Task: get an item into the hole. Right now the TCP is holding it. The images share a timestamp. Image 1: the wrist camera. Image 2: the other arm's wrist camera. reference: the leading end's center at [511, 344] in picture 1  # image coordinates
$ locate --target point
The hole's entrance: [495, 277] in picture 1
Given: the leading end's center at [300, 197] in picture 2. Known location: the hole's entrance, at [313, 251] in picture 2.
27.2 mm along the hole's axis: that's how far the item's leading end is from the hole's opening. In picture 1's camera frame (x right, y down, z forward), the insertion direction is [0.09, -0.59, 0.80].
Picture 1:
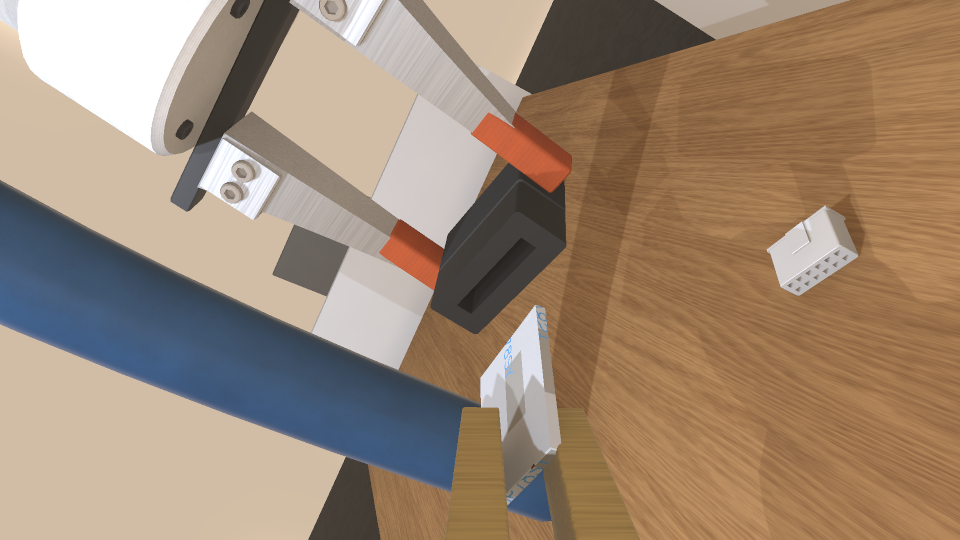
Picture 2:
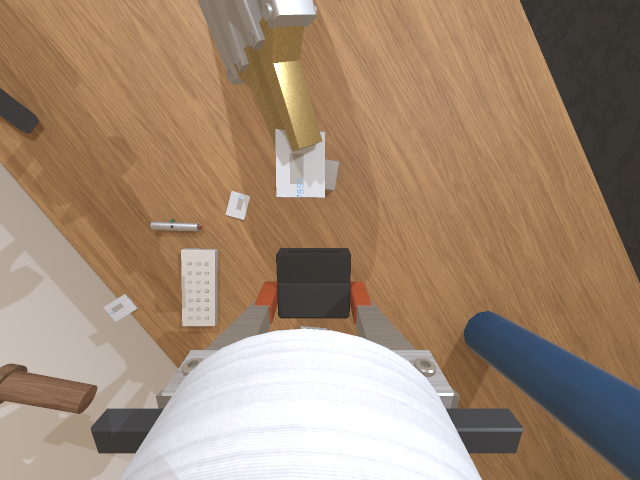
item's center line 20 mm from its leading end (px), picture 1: [515, 426]
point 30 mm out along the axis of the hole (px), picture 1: [484, 366]
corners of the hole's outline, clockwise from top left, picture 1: [521, 237], [536, 247], [471, 314], [456, 305]
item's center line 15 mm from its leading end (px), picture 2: [300, 166]
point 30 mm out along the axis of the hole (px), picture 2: [313, 192]
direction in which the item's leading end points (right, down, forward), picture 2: [0.00, 1.00, 0.09]
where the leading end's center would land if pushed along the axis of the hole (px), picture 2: [301, 250]
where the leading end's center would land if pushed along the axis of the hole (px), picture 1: [517, 265]

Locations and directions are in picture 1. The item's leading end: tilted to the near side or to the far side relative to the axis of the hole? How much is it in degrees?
near side, 4 degrees

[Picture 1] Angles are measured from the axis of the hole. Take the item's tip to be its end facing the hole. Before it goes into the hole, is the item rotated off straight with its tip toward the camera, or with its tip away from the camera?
It's rotated with its tip toward the camera.

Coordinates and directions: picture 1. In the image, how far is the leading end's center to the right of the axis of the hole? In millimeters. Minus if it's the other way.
5.0

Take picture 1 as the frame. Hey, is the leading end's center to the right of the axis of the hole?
yes

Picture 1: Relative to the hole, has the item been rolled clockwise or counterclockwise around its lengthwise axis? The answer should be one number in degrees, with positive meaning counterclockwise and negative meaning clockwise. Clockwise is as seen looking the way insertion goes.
9

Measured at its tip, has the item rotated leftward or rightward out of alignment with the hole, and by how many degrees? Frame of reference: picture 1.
Leftward, 6°

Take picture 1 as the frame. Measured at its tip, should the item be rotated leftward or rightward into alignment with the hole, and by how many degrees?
Rightward, 6°

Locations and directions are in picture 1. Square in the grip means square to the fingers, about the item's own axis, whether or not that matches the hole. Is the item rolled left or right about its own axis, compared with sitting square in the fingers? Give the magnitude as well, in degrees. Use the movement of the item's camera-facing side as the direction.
right, 25 degrees

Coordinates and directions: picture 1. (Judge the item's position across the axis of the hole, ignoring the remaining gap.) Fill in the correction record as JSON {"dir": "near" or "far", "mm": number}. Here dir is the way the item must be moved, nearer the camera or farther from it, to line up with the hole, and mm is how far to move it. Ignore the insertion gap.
{"dir": "far", "mm": 4.4}

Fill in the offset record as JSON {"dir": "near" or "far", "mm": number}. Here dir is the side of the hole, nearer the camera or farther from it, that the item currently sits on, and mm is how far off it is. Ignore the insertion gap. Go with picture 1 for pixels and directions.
{"dir": "near", "mm": 4.4}
